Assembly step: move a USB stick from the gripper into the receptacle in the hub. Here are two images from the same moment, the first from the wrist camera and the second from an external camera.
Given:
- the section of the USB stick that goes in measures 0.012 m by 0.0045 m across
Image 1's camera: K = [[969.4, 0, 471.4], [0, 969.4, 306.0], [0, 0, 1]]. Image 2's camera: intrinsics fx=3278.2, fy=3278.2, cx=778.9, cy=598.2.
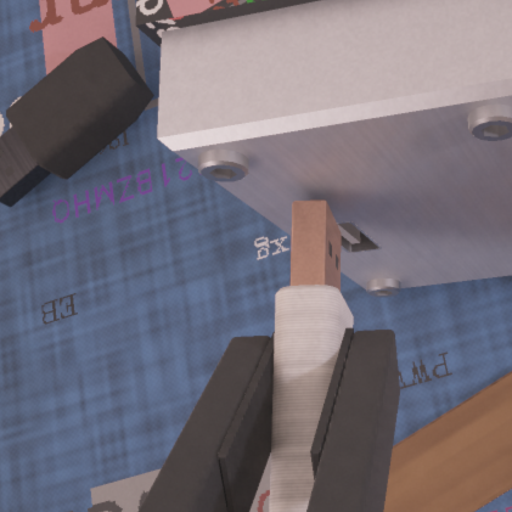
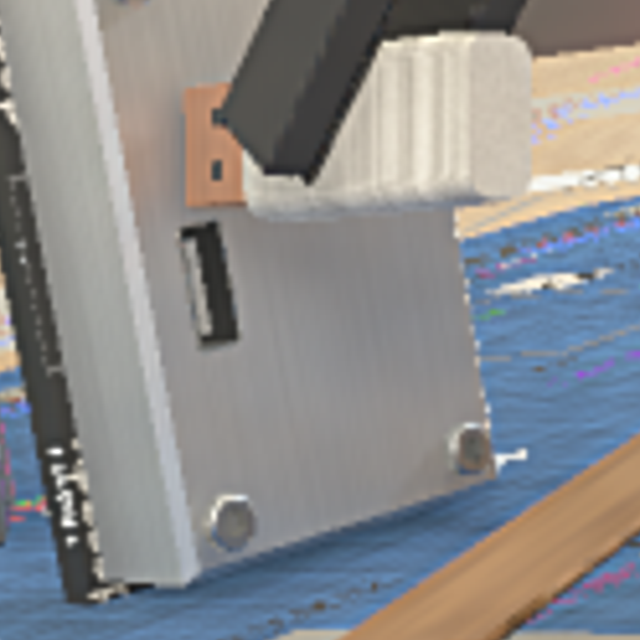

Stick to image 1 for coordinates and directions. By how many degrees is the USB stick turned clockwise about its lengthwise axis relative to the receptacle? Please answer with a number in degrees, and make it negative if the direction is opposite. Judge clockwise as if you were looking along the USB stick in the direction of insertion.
13
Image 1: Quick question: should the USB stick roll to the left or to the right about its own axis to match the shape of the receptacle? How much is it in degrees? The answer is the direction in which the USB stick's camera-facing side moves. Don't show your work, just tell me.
13 degrees left
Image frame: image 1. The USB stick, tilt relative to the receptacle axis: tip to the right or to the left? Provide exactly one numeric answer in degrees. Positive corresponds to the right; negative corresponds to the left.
1
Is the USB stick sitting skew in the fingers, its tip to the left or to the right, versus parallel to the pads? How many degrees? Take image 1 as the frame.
1 degree right
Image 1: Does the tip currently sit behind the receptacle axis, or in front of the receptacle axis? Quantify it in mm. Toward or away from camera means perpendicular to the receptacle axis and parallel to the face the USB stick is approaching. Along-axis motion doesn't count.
13.0 mm in front
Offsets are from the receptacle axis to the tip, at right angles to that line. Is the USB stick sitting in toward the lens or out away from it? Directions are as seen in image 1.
in
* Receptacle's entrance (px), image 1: (350, 237)
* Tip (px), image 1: (317, 216)
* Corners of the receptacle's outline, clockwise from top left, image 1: (317, 226), (350, 221), (380, 248), (350, 252)
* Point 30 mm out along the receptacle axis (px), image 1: (352, 439)
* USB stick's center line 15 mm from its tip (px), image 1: (315, 324)
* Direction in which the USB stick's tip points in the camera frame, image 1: [-0.03, -0.96, 0.28]
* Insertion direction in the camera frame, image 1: [-0.04, -0.96, 0.26]
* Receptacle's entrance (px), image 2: (209, 285)
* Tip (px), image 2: (201, 149)
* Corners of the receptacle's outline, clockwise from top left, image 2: (178, 229), (218, 220), (239, 341), (200, 351)
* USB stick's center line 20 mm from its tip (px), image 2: (325, 135)
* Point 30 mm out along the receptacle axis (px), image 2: (401, 281)
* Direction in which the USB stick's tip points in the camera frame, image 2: [-0.72, -0.03, 0.69]
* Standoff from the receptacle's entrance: 1.6 mm
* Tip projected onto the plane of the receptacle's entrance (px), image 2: (191, 150)
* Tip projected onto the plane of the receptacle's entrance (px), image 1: (317, 205)
